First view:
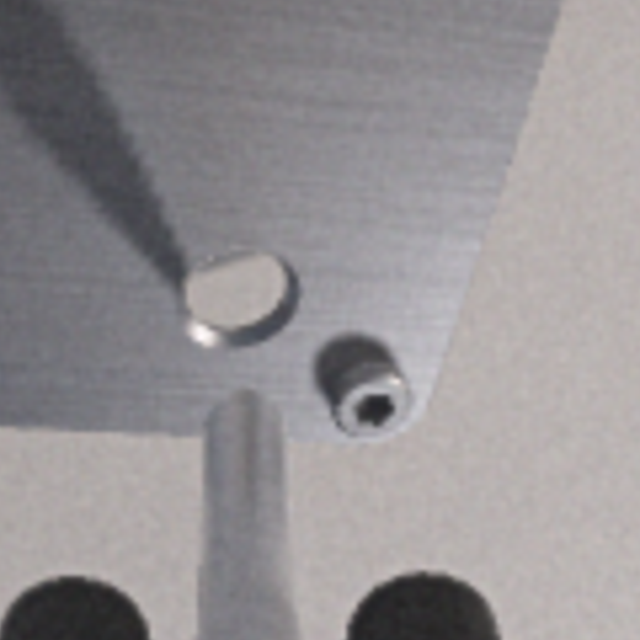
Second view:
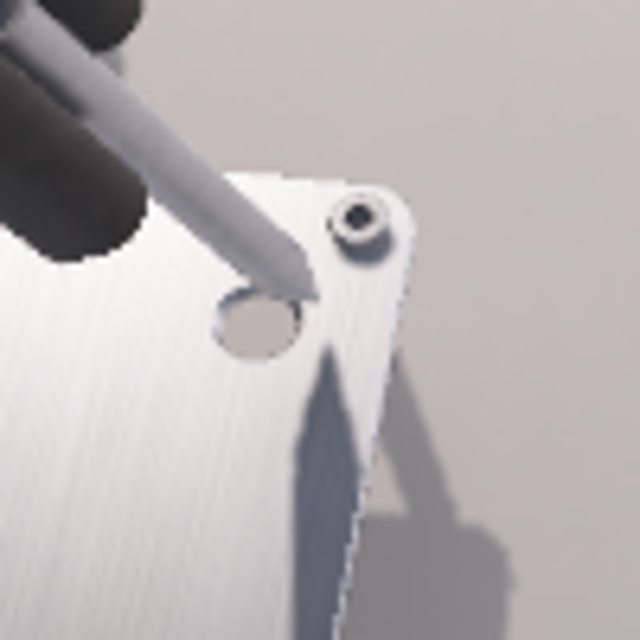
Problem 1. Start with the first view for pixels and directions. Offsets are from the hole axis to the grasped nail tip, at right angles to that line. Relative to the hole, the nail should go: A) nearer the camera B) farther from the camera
A
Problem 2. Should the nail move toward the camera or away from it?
toward
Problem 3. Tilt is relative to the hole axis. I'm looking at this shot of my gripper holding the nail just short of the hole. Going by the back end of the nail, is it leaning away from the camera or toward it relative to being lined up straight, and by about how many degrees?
Toward the camera, 21°
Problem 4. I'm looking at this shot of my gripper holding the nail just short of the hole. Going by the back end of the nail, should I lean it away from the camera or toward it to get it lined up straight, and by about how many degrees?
Away from the camera, 21°
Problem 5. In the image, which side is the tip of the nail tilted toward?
Right
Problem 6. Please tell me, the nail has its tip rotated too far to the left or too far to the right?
Too far to the right.
